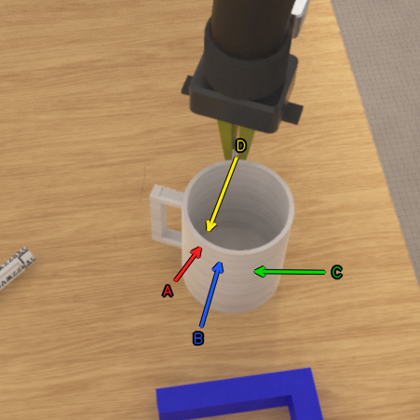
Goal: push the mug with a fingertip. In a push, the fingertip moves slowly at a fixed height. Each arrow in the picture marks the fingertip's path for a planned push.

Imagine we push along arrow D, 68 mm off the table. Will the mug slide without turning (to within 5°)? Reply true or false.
false
